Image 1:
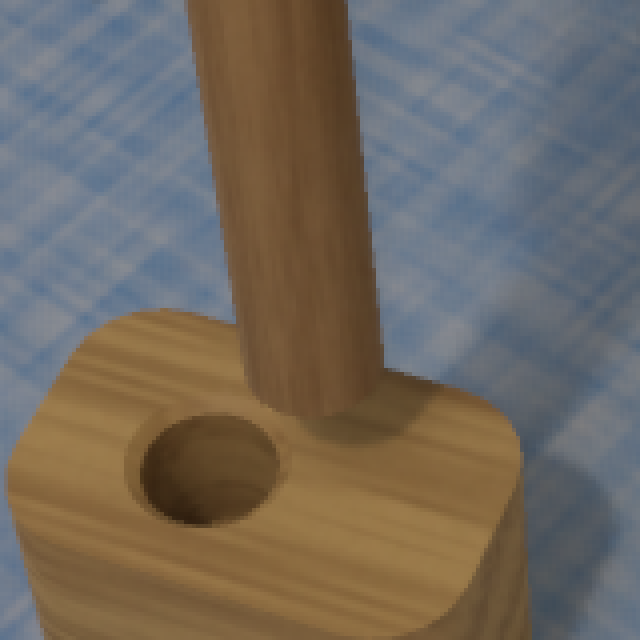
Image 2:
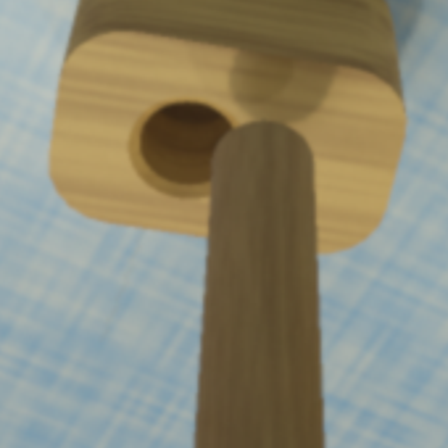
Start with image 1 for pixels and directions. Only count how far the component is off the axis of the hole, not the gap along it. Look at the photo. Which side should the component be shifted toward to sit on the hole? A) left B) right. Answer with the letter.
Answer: A

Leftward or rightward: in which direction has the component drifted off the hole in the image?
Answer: Rightward
